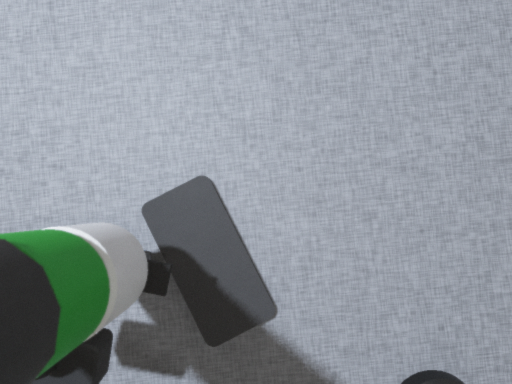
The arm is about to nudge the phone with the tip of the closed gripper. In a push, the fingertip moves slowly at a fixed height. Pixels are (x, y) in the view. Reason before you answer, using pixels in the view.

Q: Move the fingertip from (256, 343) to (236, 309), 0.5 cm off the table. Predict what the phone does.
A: Center of mass: (208, 259)
The line of the push goes through the center of mass.
That leaves almost no lever to turn it.
Answer: It slides along with almost no turn.
